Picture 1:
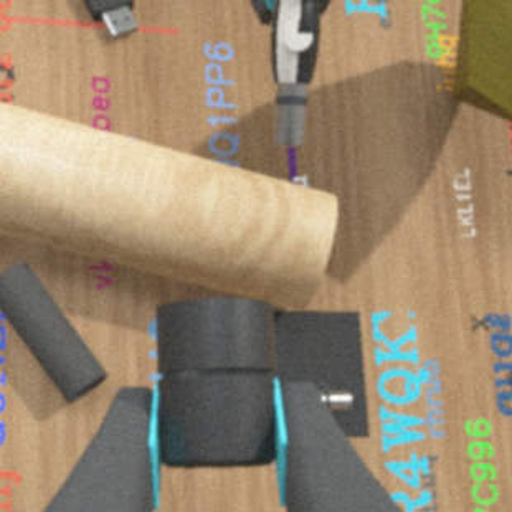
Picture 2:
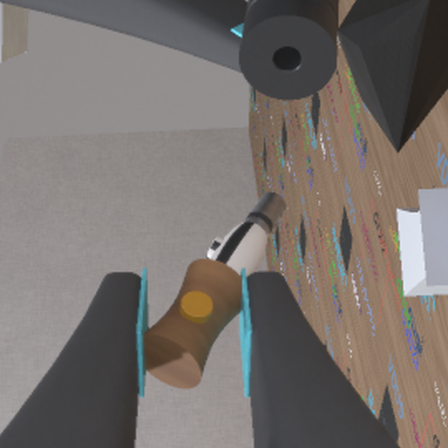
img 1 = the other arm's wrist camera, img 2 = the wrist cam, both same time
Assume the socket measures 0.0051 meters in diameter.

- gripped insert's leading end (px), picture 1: (288, 144)
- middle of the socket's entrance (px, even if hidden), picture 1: (214, 307)
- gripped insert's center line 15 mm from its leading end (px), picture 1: (295, 39)
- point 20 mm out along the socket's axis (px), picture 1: (211, 176)
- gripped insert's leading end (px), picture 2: (273, 202)
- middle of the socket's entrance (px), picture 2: (287, 59)
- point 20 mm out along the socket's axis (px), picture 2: (280, 126)
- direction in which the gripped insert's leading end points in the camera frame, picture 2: [0.46, -0.65, 0.61]
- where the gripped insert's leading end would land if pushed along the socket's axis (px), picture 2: (282, 114)
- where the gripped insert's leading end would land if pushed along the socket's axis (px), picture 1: (293, 307)

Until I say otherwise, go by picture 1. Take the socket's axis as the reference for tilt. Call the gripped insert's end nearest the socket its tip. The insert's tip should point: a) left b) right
b

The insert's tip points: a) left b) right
a

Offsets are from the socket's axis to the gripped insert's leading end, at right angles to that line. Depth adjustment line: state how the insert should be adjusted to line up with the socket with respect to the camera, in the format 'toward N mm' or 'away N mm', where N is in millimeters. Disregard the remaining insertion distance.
toward 2.7 mm

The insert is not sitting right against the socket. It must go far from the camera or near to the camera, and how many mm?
Near to the camera, by 2.7 mm.

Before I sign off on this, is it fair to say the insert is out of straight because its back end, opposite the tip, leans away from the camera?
No

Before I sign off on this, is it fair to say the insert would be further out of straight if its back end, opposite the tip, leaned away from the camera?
No
